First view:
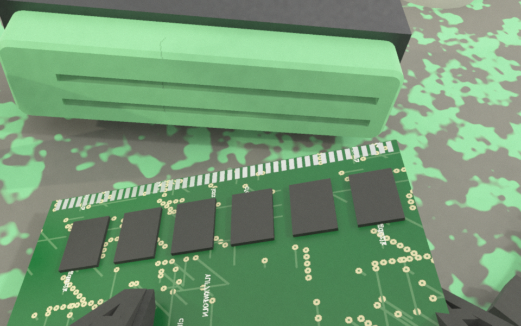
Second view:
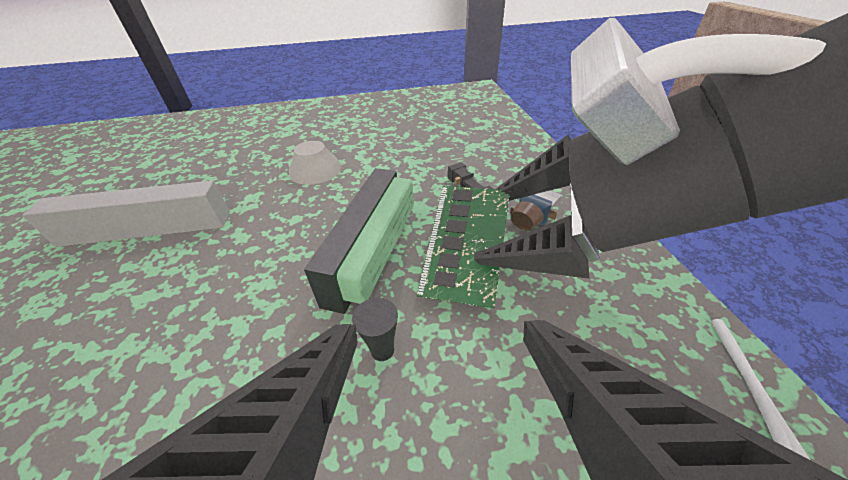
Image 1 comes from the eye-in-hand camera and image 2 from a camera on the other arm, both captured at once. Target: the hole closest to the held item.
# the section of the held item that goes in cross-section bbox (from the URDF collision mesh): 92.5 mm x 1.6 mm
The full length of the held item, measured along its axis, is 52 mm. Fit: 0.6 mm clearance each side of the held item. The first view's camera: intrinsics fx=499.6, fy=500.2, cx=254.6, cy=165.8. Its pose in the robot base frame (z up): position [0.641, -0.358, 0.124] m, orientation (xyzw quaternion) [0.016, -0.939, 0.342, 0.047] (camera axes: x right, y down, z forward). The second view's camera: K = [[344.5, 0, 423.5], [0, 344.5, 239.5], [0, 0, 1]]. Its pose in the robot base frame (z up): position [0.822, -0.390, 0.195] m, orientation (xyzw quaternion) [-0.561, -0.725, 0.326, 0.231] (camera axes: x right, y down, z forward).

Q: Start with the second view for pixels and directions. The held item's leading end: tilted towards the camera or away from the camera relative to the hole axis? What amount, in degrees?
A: away, 3°
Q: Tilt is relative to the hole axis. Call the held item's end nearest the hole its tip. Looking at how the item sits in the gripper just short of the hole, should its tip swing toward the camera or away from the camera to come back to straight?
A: Its tip should swing 3° toward the camera.
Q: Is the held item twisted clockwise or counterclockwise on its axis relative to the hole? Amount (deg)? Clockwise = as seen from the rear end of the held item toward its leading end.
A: counterclockwise, 20°
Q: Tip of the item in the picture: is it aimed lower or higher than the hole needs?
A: lower
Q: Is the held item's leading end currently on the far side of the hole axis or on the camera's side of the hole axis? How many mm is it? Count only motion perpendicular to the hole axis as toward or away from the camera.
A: far side, 2.0 mm
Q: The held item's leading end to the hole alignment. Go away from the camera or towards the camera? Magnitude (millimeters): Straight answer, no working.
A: towards, 2.0 mm
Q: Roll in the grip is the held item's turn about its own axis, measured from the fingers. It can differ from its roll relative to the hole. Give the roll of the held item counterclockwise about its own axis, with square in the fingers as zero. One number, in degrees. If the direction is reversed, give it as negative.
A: 13
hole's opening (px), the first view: (221, 89)
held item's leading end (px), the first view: (215, 173)
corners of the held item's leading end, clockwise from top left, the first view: (60, 199), (386, 140), (386, 145), (63, 202)
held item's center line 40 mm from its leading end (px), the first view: (205, 315)
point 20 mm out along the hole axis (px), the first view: (218, 140)
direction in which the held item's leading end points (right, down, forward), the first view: [-0.01, -0.71, 0.70]
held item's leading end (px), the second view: (430, 237)
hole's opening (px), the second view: (393, 227)
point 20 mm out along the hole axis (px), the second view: (419, 231)
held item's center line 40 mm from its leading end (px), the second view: (485, 242)
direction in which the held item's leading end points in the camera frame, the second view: [-0.96, -0.10, 0.27]
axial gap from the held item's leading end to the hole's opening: 28.9 mm
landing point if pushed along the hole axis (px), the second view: (393, 231)
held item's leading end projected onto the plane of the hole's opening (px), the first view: (219, 98)
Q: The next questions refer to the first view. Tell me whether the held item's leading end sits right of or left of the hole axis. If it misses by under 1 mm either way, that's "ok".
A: ok
